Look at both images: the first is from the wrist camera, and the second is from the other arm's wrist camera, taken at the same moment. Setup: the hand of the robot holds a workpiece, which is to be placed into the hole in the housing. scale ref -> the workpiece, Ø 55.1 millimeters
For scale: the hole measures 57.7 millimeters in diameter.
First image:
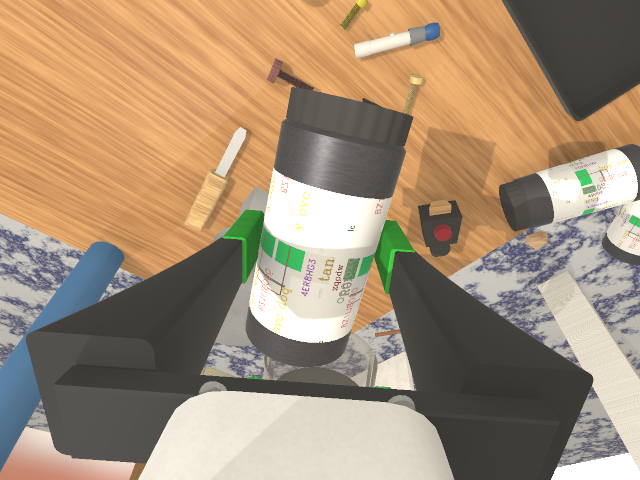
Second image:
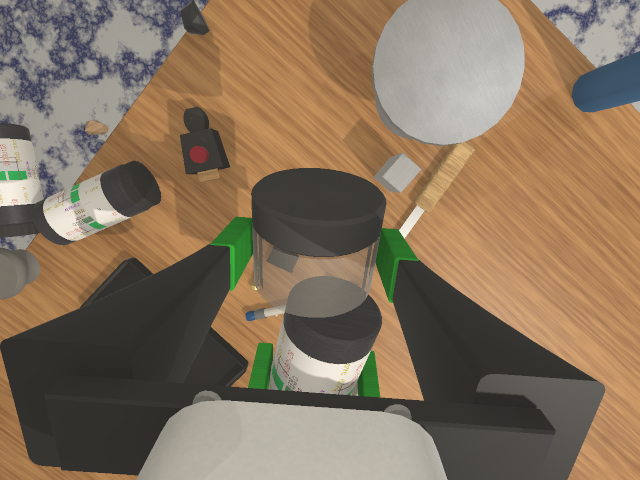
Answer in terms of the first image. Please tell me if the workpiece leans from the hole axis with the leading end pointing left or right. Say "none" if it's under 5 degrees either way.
left
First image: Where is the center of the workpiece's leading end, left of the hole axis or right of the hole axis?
left
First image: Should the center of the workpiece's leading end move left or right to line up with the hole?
right
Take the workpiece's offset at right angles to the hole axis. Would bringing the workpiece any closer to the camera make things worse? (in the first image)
Yes
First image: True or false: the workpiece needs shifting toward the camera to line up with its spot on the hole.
False
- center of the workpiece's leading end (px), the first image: [296, 333]
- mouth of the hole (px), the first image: [321, 356]
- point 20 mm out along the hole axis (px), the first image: [323, 325]
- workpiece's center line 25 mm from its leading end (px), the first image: [306, 293]
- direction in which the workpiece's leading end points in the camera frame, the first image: [-0.22, 0.91, 0.34]
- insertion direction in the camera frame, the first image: [-0.07, 0.93, 0.35]
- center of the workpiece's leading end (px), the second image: [336, 304]
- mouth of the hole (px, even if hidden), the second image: [312, 276]
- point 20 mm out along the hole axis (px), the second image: [310, 303]
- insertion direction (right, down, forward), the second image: [0.07, -0.85, -0.52]
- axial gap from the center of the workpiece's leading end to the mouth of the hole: 16 mm
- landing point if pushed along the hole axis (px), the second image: [339, 282]
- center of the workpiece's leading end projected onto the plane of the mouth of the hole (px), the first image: [295, 358]
